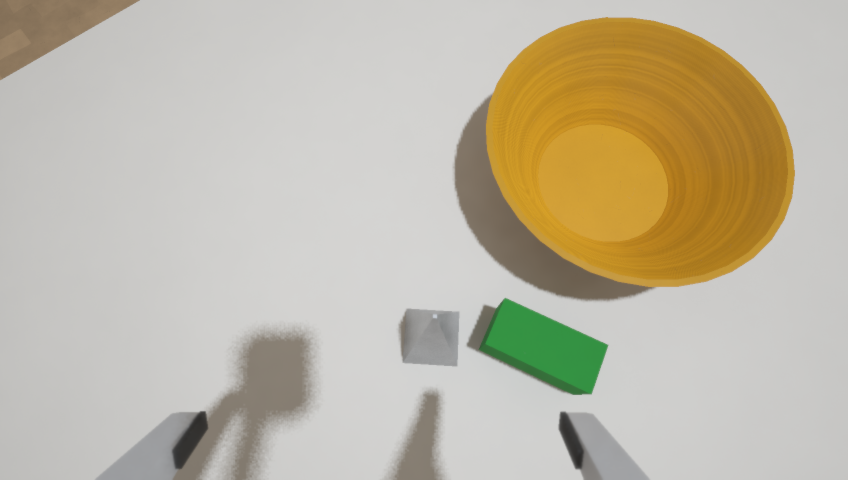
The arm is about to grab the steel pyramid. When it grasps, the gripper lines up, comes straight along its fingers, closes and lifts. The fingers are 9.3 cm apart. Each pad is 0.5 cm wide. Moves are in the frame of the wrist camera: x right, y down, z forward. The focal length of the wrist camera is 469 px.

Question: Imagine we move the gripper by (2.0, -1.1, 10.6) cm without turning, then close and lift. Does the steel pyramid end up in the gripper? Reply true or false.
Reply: true

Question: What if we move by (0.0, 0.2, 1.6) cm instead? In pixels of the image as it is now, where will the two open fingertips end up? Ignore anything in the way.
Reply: (232, 404) and (543, 404)

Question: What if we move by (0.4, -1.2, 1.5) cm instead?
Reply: (243, 357) and (555, 358)

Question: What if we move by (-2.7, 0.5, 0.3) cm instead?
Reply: (113, 434) and (456, 434)

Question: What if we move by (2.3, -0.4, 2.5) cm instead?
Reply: (316, 375) and (608, 376)

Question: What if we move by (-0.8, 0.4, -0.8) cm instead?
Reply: (159, 448) and (535, 448)

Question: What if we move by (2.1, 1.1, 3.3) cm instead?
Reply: (317, 414) and (593, 414)
